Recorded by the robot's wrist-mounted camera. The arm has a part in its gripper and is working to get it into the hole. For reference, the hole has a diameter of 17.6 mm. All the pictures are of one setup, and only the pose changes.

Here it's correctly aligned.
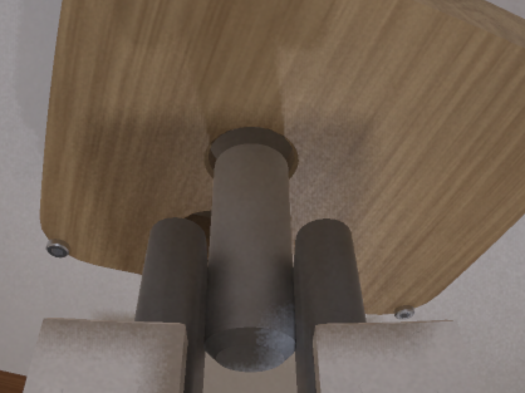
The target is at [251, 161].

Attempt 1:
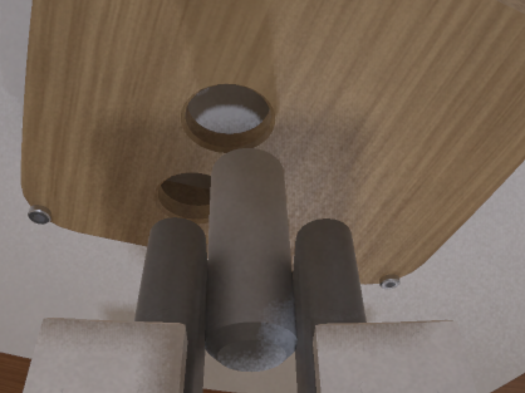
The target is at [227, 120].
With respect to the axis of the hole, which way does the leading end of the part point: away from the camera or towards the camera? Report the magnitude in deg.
Away, 5°
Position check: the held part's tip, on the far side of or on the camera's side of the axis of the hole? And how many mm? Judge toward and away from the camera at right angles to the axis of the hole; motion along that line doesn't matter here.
Far side, 7.4 mm
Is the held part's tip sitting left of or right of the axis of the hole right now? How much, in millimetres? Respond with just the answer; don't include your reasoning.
Right, 4.3 mm

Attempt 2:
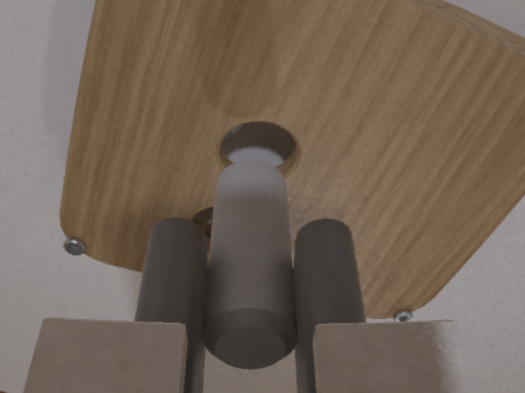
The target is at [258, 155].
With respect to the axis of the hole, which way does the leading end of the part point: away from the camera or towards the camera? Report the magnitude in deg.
Away, 6°
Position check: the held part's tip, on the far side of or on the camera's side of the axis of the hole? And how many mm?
Camera's side, 1.0 mm
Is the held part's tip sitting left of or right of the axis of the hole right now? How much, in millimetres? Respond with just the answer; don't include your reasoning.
Left, 1.6 mm

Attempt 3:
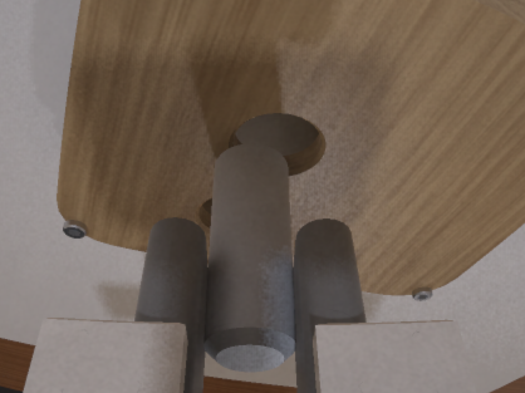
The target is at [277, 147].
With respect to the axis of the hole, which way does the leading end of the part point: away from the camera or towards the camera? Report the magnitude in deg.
Away, 4°
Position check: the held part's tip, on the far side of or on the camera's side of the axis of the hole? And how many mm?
Far side, 4.2 mm
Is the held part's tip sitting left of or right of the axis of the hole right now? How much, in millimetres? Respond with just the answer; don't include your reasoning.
Left, 5.2 mm

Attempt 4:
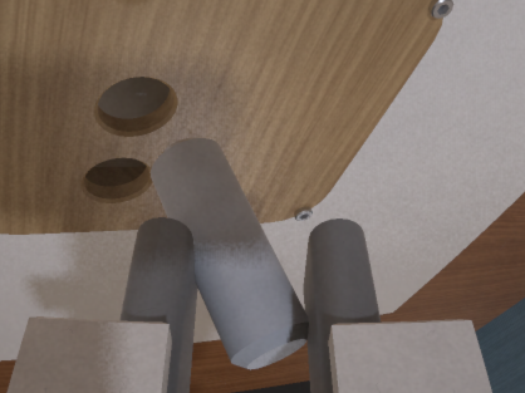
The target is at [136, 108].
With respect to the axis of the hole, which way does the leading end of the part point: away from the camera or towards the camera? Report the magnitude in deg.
Towards, 4°
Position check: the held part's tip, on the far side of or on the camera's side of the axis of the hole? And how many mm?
Camera's side, 5.9 mm
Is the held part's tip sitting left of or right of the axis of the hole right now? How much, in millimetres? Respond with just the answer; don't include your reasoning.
Right, 7.3 mm

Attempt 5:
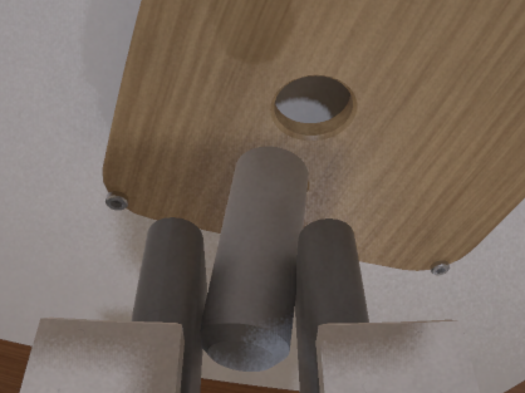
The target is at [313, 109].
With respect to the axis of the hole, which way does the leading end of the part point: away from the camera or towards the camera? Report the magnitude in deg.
Away, 3°
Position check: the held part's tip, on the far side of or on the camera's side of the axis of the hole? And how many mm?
Far side, 1.4 mm
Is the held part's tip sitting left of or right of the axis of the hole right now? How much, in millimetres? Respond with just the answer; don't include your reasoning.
Left, 9.5 mm

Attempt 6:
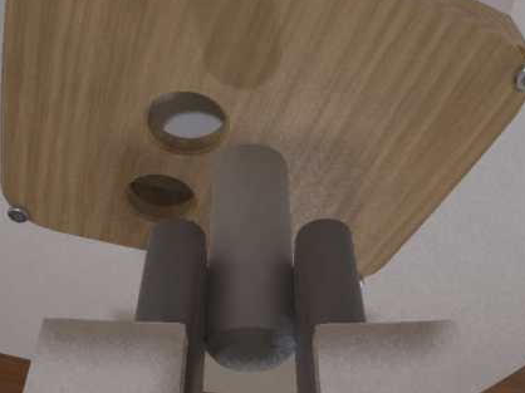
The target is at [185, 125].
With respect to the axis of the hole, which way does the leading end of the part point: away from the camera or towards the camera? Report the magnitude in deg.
0°
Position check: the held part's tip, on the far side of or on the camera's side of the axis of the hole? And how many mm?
Camera's side, 1.6 mm
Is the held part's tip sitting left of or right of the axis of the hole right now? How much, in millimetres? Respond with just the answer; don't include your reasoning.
Right, 14.3 mm

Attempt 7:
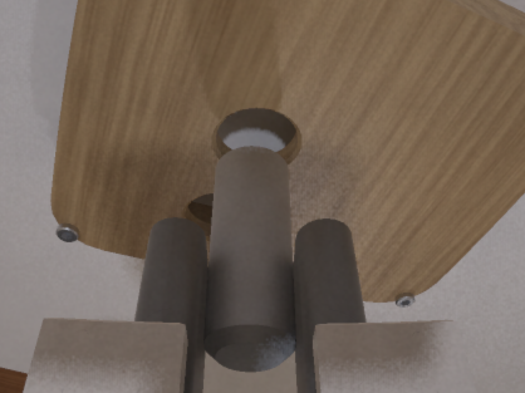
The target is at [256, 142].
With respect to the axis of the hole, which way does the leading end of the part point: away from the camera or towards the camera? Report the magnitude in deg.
0°
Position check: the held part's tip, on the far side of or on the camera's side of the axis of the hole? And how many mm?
0.0 mm
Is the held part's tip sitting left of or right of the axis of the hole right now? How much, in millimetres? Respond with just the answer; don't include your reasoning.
Left, 1.0 mm
